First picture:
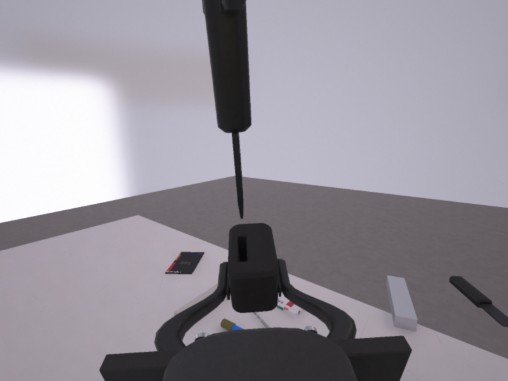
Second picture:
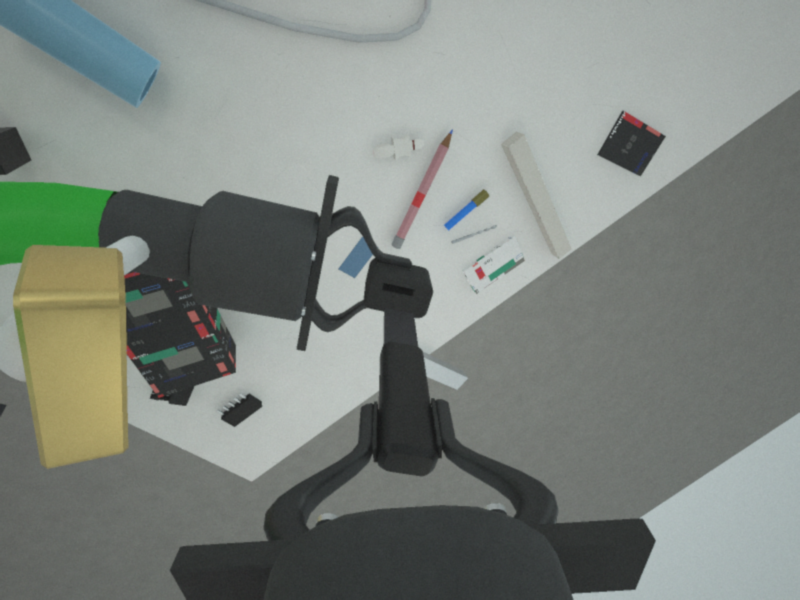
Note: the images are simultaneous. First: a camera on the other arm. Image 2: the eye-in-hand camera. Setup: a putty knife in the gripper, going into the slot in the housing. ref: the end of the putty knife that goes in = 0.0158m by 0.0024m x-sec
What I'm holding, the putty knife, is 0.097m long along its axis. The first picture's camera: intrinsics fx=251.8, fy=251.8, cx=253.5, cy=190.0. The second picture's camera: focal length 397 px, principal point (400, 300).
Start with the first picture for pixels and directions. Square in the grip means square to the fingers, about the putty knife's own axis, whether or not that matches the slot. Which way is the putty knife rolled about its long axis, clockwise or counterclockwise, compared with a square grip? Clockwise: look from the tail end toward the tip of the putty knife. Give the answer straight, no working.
Clockwise
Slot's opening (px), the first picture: (242, 247)
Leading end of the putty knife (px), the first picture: (241, 208)
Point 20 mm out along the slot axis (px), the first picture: (239, 215)
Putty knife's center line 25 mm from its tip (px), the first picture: (237, 157)
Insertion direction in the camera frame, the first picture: [0.03, 0.86, 0.51]
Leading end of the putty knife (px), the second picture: (398, 311)
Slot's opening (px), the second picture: (398, 290)
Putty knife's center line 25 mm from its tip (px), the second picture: (400, 337)
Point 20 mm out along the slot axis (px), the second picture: (399, 306)
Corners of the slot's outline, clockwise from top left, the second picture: (383, 283), (414, 289), (412, 296), (381, 290)
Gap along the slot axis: 23.5 mm
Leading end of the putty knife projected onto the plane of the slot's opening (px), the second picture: (397, 291)
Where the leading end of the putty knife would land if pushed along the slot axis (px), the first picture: (244, 247)
